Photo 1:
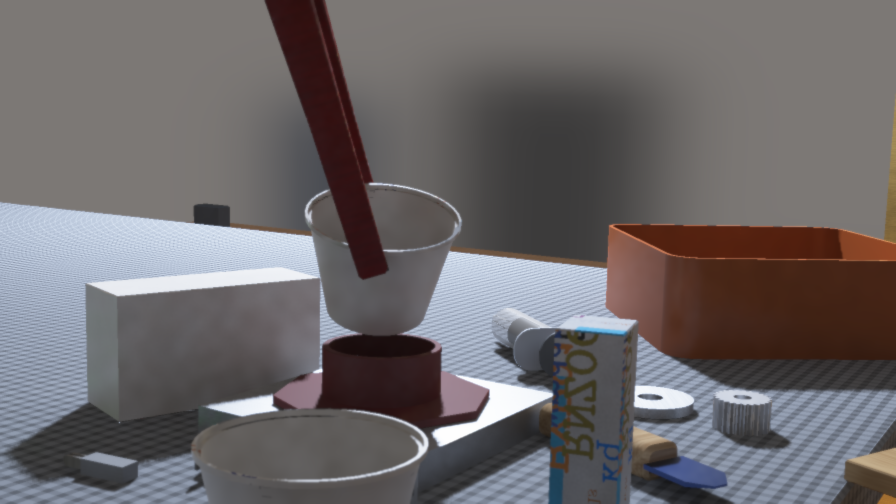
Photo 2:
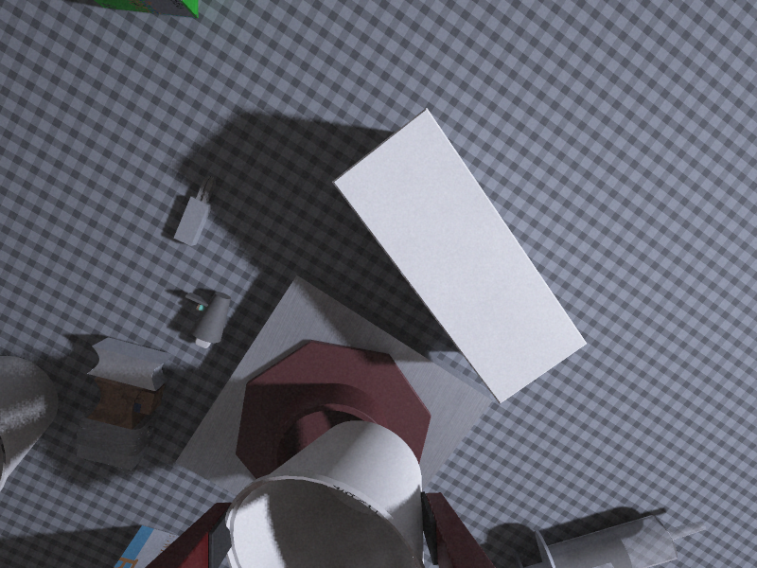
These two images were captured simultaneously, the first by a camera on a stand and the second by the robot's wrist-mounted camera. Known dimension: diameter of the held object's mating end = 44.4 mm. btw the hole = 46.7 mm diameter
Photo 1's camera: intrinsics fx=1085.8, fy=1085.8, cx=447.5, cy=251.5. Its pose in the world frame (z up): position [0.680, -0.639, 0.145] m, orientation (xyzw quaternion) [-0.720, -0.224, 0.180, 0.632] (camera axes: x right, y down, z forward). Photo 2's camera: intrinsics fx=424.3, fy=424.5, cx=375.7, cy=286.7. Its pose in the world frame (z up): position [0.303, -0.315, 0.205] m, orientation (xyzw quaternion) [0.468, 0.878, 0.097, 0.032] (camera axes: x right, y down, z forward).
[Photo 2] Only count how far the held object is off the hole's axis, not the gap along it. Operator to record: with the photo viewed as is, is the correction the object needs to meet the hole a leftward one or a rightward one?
Leftward

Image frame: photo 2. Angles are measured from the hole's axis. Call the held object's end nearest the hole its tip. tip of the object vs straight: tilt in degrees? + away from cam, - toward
-6°

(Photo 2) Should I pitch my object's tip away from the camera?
Yes.

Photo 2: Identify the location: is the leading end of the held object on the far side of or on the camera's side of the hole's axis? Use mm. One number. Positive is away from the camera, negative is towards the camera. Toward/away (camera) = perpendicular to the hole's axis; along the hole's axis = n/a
-5

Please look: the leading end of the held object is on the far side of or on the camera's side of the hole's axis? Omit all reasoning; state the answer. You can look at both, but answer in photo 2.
camera's side
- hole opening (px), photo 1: (382, 344)
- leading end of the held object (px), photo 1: (376, 309)
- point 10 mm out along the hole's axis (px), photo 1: (382, 322)
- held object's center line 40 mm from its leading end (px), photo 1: (382, 230)
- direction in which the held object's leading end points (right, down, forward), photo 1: [-0.10, 0.89, 0.45]
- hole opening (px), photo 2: (330, 459)
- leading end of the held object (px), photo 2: (367, 469)
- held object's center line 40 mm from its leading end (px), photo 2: (327, 552)
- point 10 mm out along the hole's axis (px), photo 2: (329, 474)
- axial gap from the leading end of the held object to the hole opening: 13 mm
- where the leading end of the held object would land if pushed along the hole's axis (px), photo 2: (366, 451)
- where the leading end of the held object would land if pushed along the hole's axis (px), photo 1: (375, 337)
